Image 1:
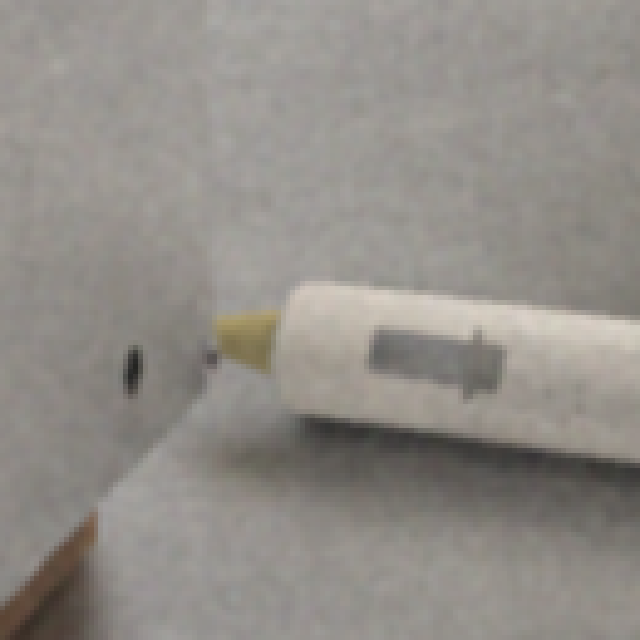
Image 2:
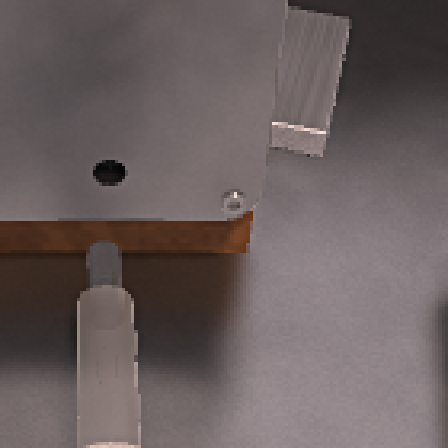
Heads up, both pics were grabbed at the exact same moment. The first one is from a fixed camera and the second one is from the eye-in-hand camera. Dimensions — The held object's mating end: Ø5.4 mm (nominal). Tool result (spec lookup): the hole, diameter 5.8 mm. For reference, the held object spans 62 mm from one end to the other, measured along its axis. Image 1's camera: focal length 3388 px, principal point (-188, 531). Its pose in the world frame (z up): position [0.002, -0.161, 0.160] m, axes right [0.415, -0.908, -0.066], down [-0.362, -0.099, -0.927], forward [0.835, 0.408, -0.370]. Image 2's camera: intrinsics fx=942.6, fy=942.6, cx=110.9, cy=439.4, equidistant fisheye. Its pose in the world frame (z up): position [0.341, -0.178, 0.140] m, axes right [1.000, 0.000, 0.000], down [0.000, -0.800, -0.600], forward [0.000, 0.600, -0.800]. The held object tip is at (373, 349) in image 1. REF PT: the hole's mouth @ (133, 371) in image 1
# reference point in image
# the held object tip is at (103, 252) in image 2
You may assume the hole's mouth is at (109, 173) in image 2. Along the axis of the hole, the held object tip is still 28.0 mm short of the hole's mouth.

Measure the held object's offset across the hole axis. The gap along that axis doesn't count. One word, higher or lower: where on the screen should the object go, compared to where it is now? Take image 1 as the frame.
lower
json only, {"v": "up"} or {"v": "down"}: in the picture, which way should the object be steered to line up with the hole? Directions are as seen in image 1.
{"v": "down"}
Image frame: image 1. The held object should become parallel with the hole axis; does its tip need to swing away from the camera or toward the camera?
Away
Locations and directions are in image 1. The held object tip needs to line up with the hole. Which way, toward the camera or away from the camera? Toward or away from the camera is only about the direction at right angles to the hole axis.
Away
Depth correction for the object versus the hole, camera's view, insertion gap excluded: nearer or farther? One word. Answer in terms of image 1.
farther
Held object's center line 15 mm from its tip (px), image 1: (511, 371)
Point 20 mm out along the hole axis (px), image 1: (305, 386)
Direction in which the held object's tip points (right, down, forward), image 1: [-0.92, -0.17, 0.35]
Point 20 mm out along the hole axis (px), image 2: (109, 243)
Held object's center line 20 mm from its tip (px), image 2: (106, 352)
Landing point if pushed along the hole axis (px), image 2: (104, 150)
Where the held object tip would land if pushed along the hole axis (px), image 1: (129, 330)
